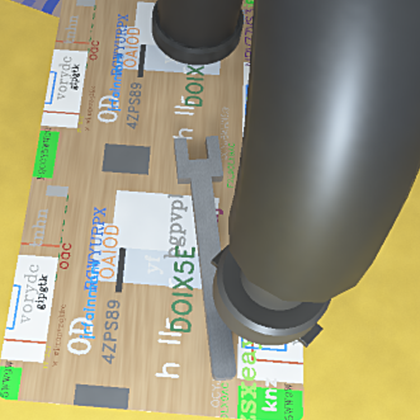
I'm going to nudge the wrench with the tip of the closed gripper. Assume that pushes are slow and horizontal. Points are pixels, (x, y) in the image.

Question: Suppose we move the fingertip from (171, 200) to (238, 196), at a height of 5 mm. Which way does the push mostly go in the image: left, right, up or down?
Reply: right

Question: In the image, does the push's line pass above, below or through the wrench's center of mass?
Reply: Above it

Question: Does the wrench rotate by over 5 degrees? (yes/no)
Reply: yes
